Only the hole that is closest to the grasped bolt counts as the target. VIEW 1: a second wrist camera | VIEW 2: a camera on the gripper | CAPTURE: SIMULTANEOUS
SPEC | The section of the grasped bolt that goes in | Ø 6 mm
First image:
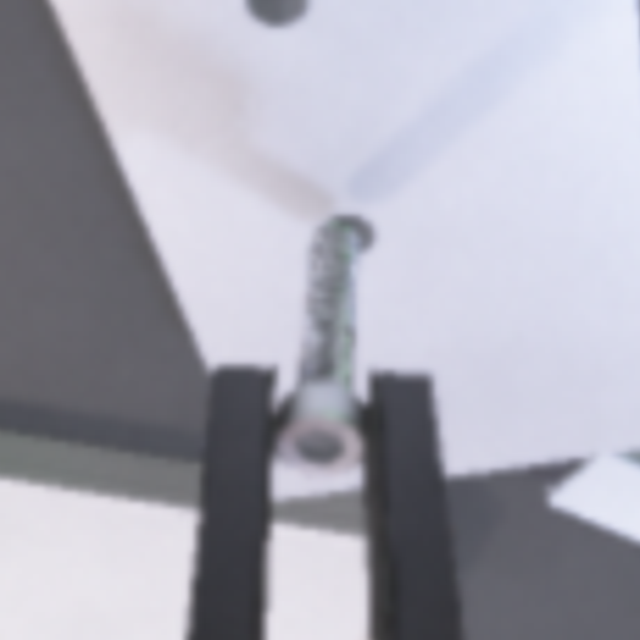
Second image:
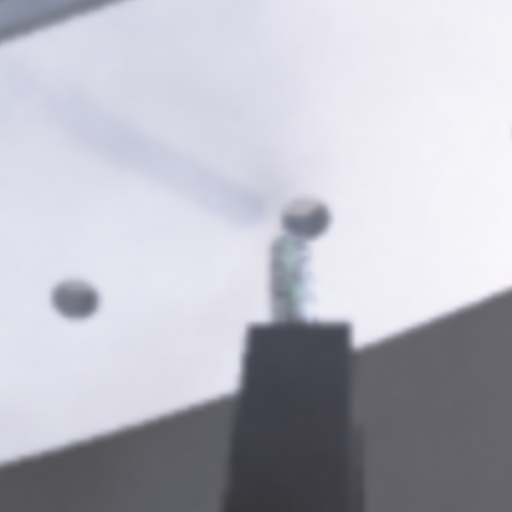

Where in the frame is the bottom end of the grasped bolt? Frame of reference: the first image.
(334, 242)

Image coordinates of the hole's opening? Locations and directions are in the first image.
(346, 236)

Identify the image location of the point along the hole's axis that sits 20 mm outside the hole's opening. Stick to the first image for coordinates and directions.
(349, 345)

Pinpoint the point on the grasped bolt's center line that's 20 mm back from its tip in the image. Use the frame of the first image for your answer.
(327, 341)

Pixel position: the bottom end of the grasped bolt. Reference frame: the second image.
(290, 250)

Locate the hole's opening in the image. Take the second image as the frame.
(306, 219)

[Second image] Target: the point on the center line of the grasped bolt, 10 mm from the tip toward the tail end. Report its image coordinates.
(292, 293)

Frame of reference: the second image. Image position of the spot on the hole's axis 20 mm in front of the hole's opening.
(329, 294)

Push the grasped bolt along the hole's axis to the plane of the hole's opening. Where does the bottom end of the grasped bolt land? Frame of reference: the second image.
(285, 233)

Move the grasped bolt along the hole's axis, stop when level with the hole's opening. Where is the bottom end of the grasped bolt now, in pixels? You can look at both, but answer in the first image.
(334, 216)

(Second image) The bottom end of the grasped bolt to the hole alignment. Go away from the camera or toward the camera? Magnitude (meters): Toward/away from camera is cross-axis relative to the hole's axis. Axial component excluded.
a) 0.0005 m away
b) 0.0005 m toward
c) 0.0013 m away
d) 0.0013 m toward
d

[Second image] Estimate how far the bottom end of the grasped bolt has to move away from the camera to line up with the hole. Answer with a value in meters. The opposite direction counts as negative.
-0.0013

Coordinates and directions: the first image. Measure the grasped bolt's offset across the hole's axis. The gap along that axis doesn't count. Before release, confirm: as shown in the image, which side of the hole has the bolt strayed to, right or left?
Left
